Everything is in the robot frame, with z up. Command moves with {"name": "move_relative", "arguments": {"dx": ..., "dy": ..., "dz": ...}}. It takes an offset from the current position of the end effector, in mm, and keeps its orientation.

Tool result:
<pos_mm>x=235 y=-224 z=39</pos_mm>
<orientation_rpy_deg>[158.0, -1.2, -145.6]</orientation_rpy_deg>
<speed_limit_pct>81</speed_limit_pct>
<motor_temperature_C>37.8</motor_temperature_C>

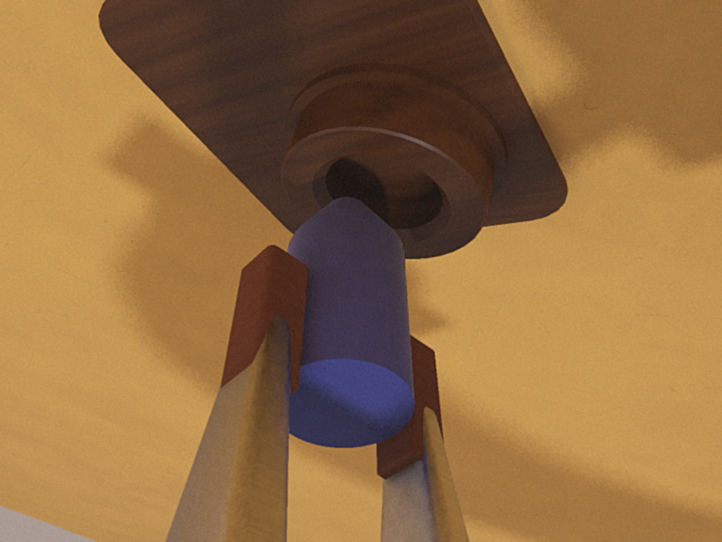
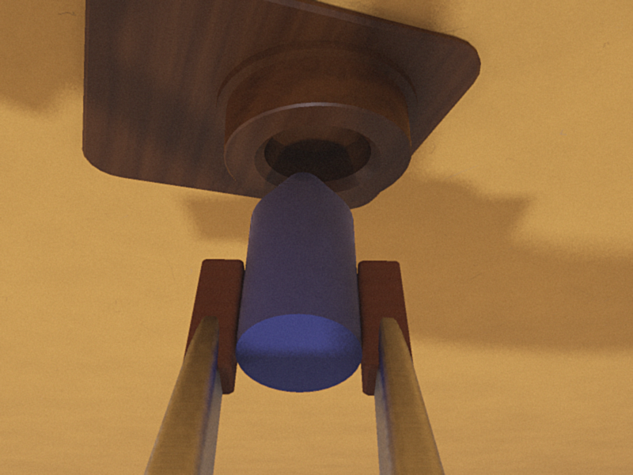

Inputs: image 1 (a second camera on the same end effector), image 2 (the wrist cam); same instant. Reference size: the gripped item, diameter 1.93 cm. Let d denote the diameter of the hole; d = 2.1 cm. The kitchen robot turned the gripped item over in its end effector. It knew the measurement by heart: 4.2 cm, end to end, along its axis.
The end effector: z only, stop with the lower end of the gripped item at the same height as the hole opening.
{"name": "move_relative", "arguments": {"dx": 0, "dy": 0, "dz": -3}}

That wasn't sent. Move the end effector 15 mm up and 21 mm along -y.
{"name": "move_relative", "arguments": {"dx": 0, "dy": -21, "dz": 15}}
